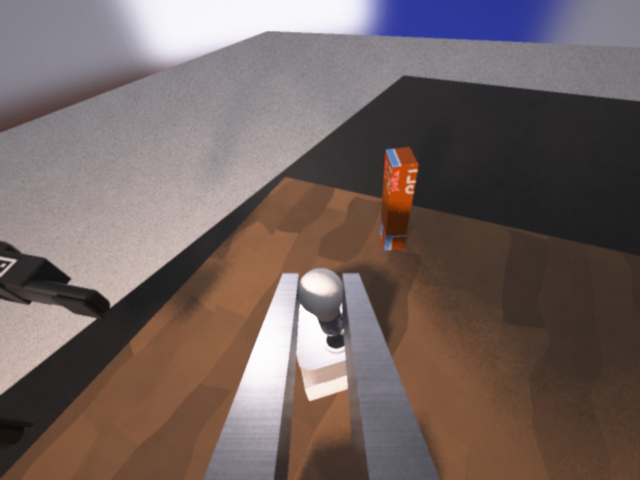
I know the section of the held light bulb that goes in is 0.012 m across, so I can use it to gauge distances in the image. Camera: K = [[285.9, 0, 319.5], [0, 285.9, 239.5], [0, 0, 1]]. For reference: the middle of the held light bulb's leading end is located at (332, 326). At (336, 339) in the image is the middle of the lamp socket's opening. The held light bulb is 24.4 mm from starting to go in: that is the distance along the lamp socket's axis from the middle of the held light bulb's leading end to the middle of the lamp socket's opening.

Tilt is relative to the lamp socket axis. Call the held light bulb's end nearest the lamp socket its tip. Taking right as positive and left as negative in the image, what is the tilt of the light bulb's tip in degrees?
5°
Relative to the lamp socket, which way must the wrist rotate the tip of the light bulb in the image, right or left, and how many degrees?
Left, 5 degrees
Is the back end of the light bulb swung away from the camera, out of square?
No
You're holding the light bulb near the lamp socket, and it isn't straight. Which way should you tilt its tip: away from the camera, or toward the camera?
toward
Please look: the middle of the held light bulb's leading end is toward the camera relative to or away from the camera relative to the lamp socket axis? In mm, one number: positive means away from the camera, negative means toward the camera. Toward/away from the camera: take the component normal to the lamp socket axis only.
-10
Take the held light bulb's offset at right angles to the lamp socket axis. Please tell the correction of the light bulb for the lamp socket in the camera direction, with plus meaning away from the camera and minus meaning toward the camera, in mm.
+10 mm
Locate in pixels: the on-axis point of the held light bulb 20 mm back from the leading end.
(323, 299)
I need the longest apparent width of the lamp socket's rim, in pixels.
22
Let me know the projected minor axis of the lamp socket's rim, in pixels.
19
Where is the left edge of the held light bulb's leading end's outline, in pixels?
(321, 329)
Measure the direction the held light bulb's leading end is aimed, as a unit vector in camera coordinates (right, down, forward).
[0.24, 0.77, 0.59]
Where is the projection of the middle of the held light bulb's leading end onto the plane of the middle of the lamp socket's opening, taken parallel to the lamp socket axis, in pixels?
(338, 355)
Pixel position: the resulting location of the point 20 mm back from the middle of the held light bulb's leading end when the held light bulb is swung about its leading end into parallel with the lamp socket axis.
(327, 296)
